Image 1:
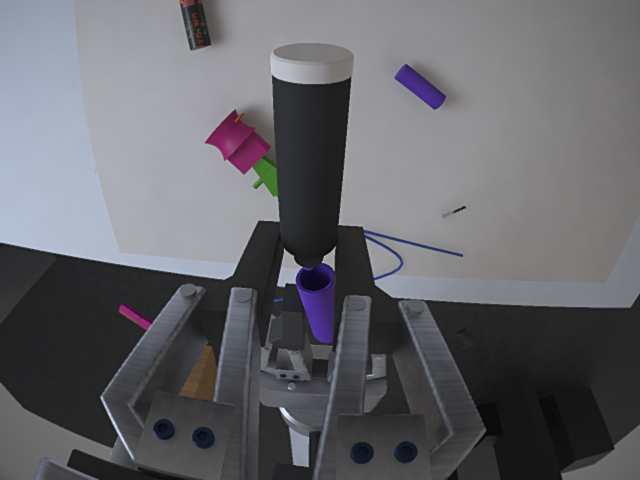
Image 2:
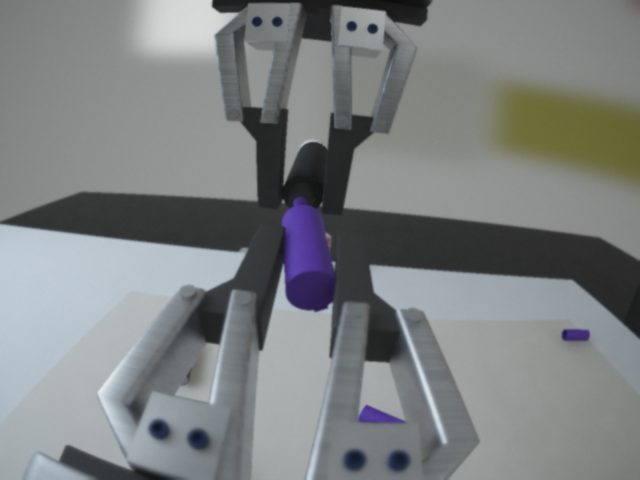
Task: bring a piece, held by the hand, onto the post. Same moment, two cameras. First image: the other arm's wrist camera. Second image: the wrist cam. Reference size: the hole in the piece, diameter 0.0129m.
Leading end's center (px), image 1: (315, 277)
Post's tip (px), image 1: (308, 266)
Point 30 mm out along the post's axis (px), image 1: (308, 310)
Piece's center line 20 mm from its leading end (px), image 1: (322, 305)
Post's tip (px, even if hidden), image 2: (298, 209)
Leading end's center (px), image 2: (302, 222)
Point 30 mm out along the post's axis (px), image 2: (288, 249)
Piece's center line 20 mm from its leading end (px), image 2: (306, 251)
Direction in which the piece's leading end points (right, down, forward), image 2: [-0.11, -0.54, 0.83]
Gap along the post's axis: 8 mm
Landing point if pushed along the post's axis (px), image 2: (304, 213)
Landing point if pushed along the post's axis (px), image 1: (315, 264)
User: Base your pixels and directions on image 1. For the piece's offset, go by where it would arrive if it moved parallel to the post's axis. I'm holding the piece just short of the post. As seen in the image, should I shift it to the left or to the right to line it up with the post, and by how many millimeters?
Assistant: To the left, 3 mm
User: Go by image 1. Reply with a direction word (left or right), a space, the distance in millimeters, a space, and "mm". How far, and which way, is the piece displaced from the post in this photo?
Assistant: right 3 mm
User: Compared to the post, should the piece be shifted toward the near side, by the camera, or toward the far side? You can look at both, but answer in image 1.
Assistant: Toward the near side, 1 mm.
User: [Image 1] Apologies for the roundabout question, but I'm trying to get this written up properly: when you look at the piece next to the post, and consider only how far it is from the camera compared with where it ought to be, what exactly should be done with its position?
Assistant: Move it closer to the camera
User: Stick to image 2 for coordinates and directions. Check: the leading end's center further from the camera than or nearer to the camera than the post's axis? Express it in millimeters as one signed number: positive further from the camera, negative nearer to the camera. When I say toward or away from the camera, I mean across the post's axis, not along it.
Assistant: 1
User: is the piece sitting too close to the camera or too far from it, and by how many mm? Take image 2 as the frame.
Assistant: too far from the camera, 1 mm
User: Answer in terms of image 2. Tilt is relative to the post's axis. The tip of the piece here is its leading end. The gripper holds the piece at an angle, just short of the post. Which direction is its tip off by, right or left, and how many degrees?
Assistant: Left, 10 degrees
